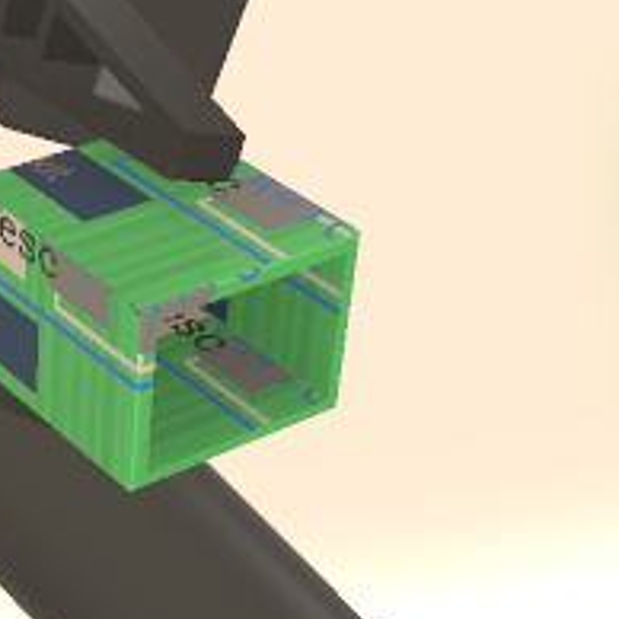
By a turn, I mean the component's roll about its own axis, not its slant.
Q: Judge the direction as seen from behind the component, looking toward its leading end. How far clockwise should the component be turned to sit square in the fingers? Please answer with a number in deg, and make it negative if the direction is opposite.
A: -18
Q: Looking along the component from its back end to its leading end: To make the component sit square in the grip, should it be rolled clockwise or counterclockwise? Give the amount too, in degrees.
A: Counterclockwise, 18°
